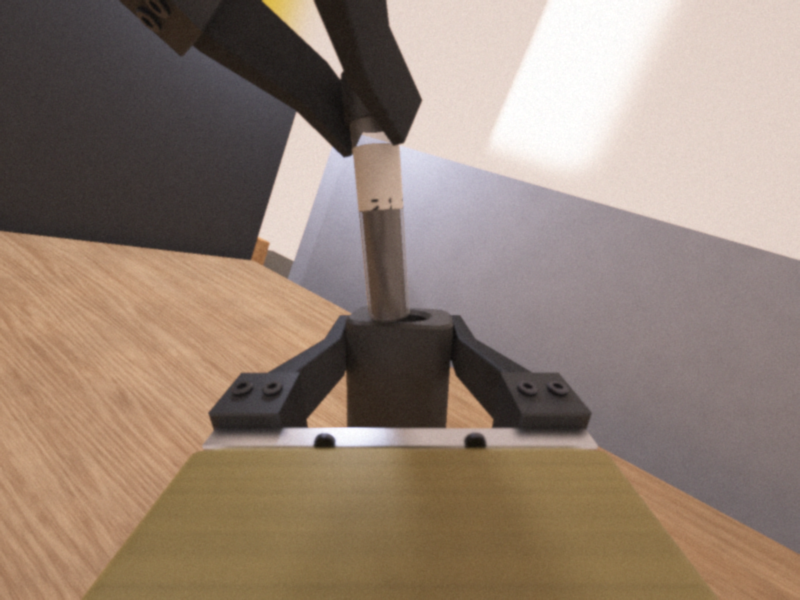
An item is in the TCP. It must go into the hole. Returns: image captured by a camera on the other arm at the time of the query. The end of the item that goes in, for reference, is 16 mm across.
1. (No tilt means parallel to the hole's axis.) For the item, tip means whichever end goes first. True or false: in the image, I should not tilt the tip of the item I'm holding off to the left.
False

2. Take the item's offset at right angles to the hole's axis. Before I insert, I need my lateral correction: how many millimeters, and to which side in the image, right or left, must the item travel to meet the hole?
7.0 mm, right

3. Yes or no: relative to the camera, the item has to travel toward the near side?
No

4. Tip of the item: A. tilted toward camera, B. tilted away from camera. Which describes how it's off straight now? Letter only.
B

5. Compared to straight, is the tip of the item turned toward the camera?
No
